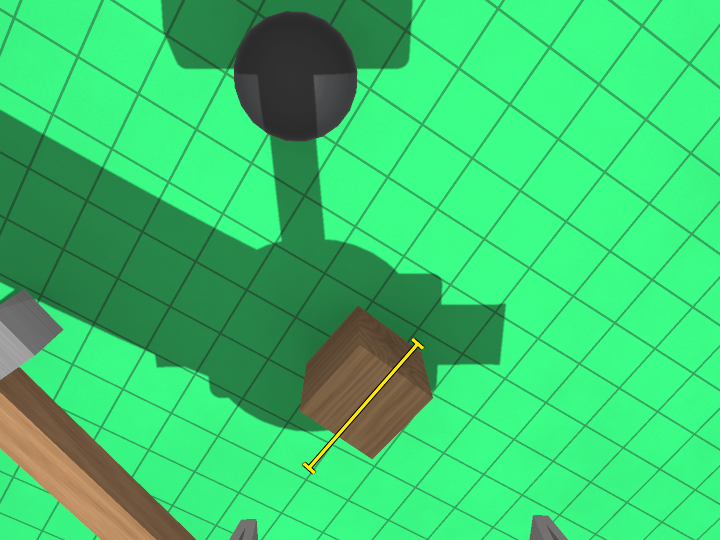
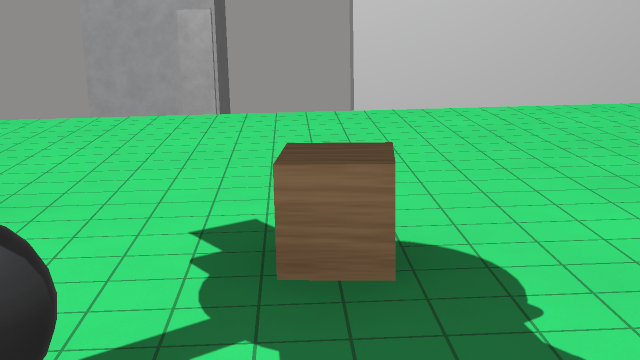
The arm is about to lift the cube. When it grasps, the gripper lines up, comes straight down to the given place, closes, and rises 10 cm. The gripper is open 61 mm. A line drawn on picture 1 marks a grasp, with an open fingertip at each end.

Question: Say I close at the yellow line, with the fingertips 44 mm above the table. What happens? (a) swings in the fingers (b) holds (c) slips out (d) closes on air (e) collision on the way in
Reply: d
